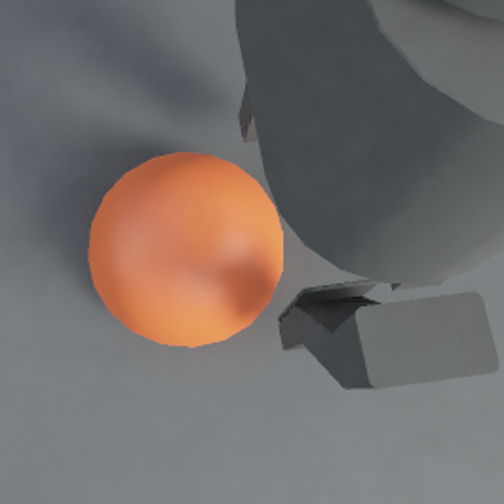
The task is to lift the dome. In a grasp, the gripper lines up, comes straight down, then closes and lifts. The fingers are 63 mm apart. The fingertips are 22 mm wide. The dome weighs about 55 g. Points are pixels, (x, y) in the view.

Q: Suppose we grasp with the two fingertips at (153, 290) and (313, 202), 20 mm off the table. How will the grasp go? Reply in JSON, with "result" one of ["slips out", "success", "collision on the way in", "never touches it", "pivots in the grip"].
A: {"result": "collision on the way in"}
